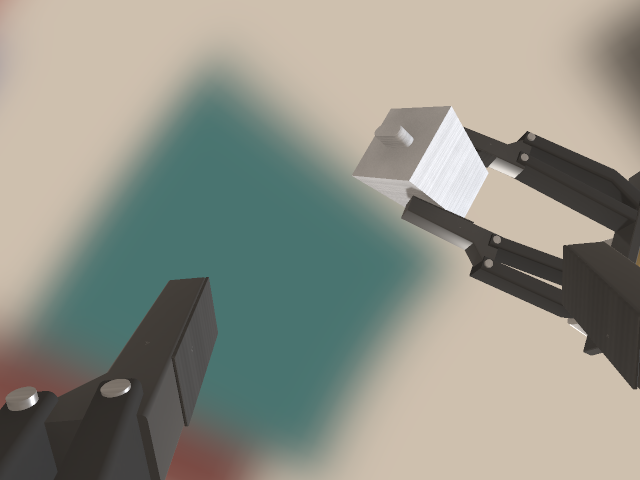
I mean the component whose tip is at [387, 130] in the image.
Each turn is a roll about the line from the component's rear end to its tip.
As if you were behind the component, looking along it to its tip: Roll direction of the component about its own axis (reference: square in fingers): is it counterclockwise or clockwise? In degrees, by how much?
Counterclockwise, 11°

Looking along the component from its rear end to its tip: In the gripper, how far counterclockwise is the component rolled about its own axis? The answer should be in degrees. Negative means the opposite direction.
11

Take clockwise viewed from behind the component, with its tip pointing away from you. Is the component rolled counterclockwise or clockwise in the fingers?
Counterclockwise

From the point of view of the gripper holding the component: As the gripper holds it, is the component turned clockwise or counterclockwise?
Counterclockwise
